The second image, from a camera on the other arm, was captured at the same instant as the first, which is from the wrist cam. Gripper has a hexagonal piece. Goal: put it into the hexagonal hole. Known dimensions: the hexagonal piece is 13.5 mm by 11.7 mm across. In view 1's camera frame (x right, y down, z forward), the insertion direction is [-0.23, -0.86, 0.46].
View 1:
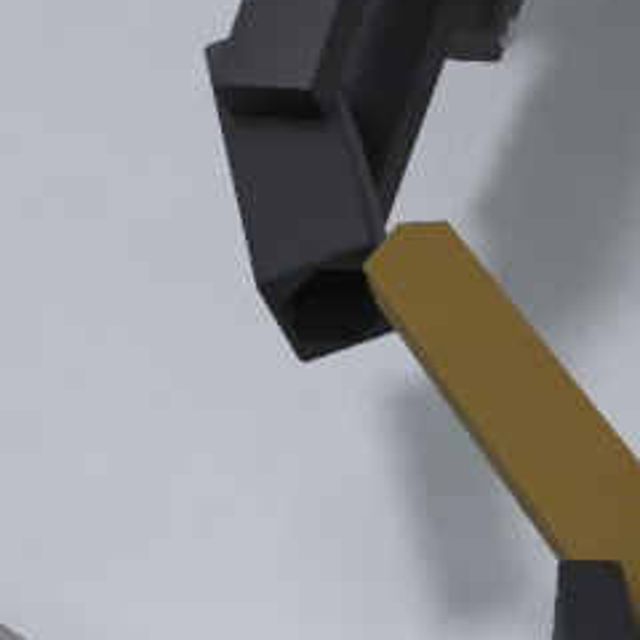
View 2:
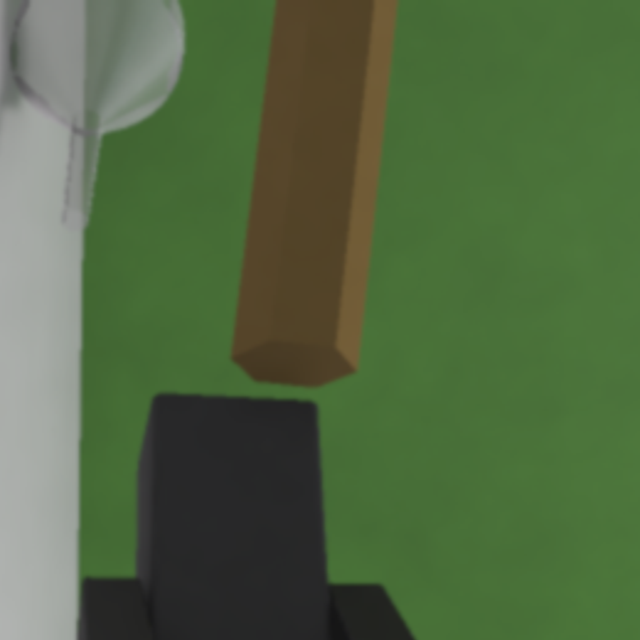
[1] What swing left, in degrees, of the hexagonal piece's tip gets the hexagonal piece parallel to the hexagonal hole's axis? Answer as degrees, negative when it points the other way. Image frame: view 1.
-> -14

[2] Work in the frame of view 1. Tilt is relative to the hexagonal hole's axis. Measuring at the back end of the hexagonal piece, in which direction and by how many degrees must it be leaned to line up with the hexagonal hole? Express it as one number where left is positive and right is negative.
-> +14°

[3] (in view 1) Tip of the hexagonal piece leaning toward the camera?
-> No

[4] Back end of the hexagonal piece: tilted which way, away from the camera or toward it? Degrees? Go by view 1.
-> Toward the camera, 7°

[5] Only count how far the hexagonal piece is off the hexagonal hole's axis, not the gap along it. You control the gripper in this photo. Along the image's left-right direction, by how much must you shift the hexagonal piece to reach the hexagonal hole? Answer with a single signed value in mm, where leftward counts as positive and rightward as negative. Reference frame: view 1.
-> +10.4 mm

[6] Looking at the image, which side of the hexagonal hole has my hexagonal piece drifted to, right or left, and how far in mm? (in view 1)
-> Right, 10.4 mm

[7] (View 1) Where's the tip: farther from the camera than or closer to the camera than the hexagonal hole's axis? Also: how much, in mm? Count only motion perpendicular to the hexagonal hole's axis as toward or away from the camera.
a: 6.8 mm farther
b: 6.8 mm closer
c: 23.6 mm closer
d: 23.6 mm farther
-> b

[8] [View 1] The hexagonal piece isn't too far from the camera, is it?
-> No, it isn't.

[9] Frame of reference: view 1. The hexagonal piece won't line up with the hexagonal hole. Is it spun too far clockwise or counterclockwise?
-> It's spun 3° too far clockwise.
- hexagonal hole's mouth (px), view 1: [337, 306]
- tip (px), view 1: [411, 262]
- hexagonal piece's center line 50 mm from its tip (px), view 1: [622, 544]
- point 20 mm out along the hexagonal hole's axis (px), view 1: [369, 432]
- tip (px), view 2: [293, 365]
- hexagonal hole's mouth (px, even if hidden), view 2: [223, 434]
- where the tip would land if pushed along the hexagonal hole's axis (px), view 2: [294, 380]
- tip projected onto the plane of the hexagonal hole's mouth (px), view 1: [407, 250]
